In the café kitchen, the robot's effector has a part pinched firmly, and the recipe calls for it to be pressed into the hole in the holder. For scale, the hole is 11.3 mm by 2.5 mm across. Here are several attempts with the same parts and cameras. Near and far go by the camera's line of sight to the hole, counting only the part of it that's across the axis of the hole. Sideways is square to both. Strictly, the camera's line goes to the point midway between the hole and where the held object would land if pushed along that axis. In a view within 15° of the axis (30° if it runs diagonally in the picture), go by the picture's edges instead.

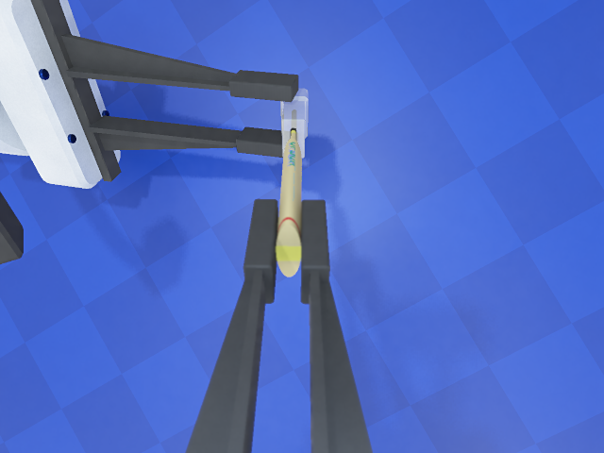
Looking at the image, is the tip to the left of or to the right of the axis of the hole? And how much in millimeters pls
0 mm

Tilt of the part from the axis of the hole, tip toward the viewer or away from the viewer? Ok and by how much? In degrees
0 degrees

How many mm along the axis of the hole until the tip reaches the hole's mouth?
0 mm

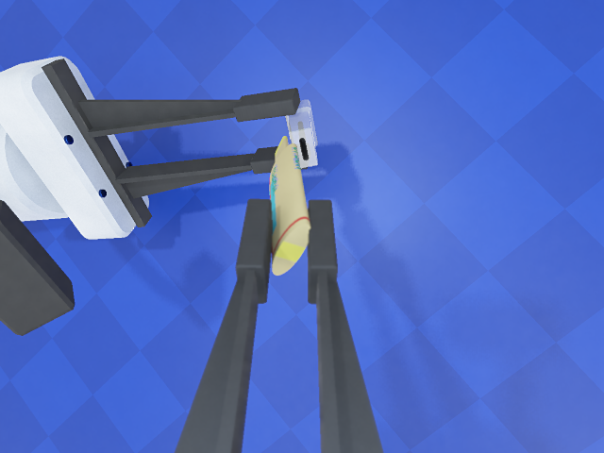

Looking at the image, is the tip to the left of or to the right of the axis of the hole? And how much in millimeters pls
Left, 10 mm

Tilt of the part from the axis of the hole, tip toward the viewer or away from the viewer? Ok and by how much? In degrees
Toward, 1 degree

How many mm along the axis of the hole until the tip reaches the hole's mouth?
0 mm

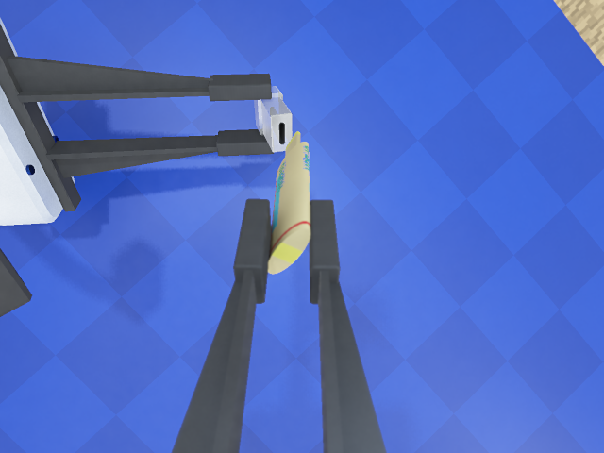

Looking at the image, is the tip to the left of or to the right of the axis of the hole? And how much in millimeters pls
Right, 3 mm

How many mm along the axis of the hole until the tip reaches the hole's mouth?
12 mm

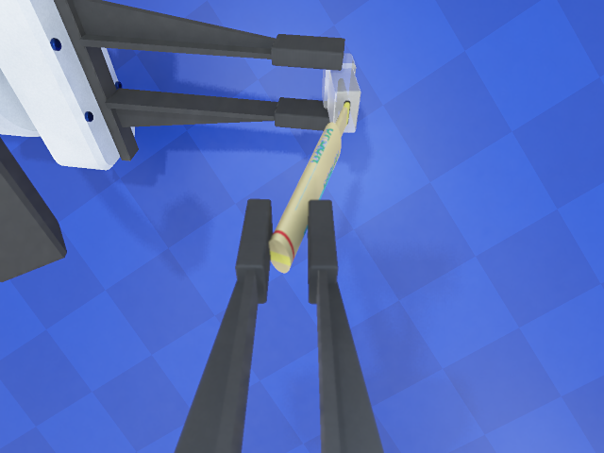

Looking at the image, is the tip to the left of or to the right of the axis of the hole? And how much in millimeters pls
Right, 1 mm

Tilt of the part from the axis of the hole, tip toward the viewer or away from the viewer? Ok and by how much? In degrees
Toward, 3 degrees

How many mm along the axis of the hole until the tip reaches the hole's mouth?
1 mm

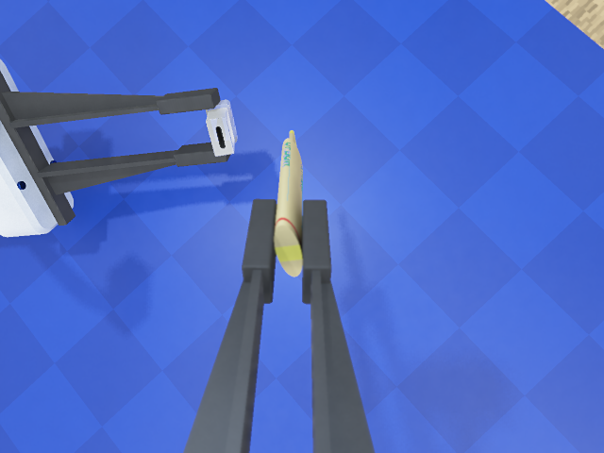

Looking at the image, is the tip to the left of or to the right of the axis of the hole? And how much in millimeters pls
Right, 34 mm

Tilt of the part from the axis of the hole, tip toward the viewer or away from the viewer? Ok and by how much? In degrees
Toward, 9 degrees

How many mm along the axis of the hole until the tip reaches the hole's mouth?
26 mm

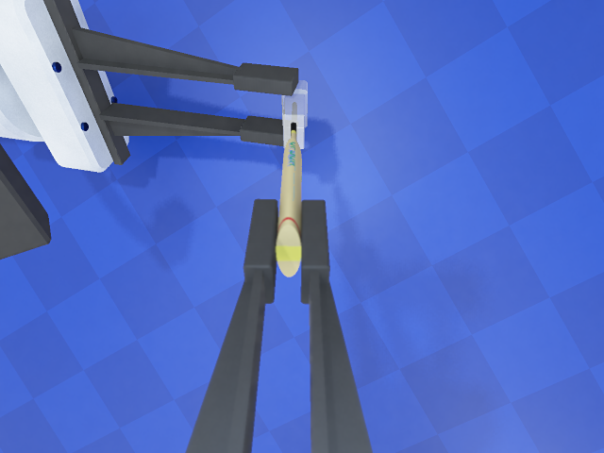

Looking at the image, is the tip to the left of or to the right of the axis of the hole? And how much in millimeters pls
0 mm

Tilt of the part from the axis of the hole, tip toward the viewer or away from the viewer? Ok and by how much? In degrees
Away, 5 degrees

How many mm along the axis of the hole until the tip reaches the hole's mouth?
13 mm

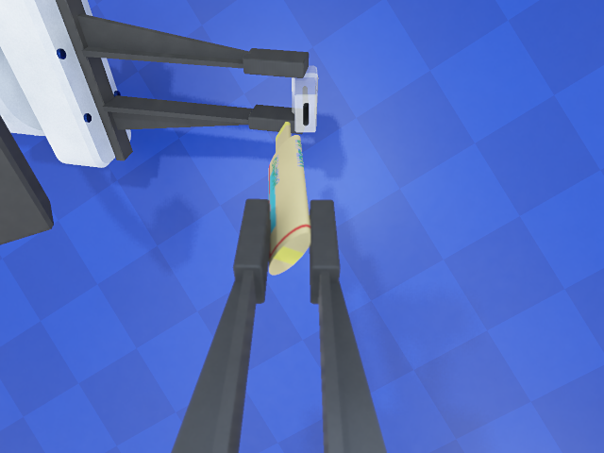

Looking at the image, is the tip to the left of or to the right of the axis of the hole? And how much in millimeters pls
Left, 11 mm

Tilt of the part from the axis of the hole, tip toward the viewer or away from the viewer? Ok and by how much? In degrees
Toward, 3 degrees

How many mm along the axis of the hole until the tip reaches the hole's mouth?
16 mm

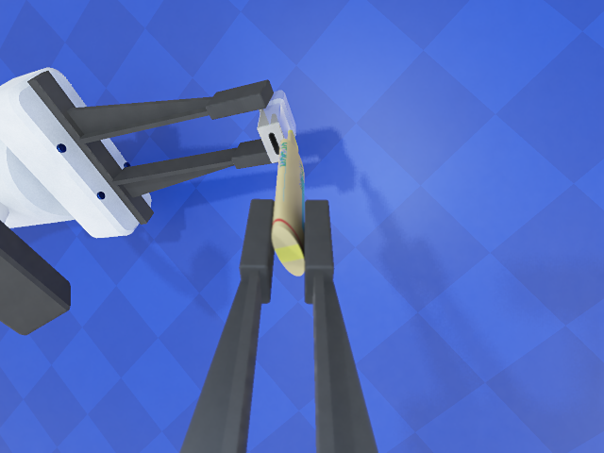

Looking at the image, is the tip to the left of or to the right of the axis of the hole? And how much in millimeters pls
Right, 8 mm

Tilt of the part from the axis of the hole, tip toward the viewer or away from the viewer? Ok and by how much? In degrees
0 degrees

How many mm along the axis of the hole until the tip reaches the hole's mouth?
0 mm
